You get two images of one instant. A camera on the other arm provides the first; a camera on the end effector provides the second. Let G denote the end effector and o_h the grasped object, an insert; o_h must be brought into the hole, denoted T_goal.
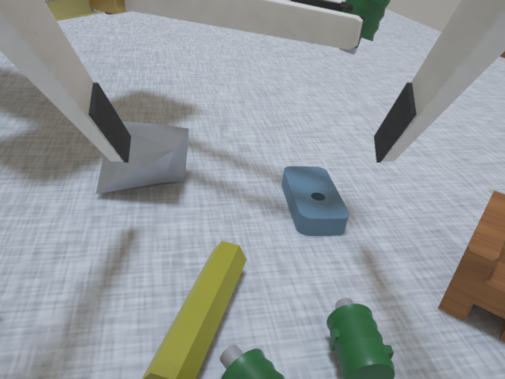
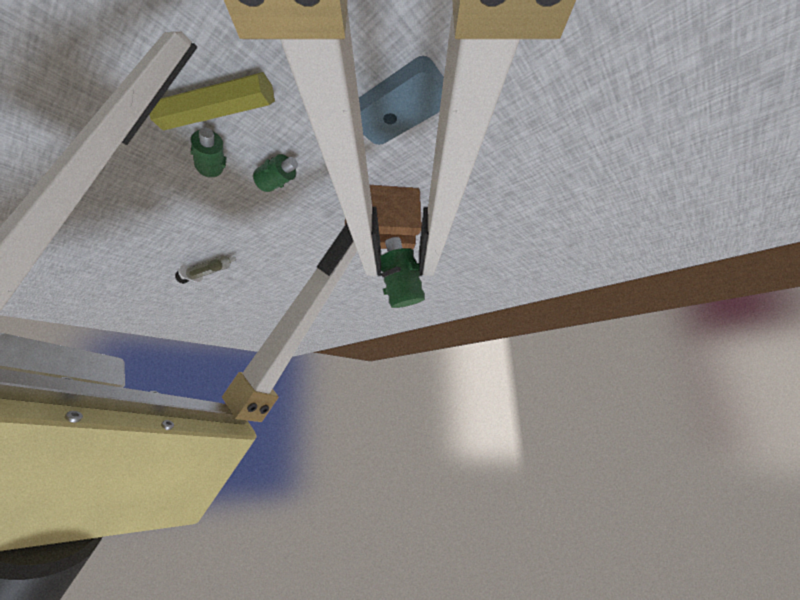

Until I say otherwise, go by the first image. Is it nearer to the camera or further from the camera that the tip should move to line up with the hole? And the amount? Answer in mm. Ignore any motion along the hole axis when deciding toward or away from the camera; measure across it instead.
0 mm
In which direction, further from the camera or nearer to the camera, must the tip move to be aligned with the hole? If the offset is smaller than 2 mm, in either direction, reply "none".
none
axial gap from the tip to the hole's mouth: 70 mm
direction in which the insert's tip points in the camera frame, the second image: [-0.23, -0.96, 0.18]
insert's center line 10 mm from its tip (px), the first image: (357, 26)
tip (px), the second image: (392, 240)
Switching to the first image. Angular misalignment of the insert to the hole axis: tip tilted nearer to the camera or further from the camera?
nearer
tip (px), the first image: (346, 51)
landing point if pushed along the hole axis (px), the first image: (316, 195)
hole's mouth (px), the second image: (390, 118)
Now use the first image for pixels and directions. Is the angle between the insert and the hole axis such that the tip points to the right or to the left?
left
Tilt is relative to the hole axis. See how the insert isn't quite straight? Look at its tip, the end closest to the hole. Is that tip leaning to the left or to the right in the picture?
Left
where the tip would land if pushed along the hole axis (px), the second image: (390, 117)
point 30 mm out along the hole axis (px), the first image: (329, 141)
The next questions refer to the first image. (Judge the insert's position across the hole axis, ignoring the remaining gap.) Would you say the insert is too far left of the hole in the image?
Yes
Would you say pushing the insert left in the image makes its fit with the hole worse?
Yes
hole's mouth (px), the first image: (318, 196)
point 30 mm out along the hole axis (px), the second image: (390, 167)
